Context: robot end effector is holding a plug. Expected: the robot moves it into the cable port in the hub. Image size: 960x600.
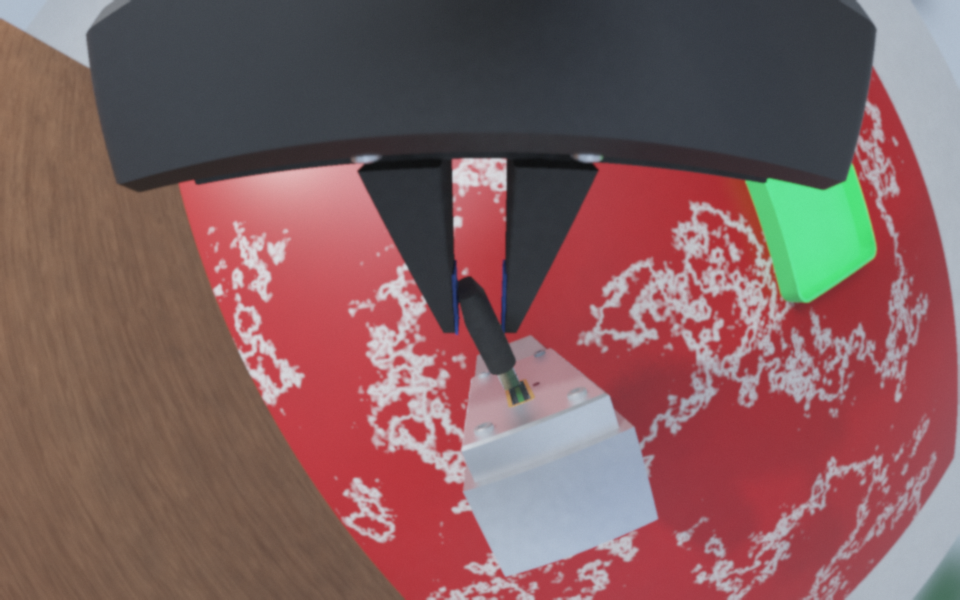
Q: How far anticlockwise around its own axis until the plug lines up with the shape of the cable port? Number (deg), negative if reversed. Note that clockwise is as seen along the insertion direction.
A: 0
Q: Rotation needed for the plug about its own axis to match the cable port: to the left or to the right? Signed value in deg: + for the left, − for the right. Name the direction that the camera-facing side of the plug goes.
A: 0
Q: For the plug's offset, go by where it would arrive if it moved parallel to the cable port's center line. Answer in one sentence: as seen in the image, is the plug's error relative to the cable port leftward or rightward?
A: Its error is leftward.
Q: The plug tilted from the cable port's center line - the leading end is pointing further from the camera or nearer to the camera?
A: further
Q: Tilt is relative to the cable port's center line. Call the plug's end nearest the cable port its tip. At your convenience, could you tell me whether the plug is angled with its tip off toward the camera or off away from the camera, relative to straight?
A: Away
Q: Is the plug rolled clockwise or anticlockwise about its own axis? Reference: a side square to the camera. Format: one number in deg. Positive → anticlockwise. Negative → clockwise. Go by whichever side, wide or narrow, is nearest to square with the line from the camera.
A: -3
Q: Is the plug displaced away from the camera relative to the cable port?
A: Yes
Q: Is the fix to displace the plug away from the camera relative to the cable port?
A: No
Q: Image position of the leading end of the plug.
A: (505,367)
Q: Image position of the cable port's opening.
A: (518,391)
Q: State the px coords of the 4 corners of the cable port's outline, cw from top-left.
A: (507,386), (523,380), (531,398), (512,405)
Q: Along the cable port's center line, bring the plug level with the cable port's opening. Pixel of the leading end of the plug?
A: (512,385)
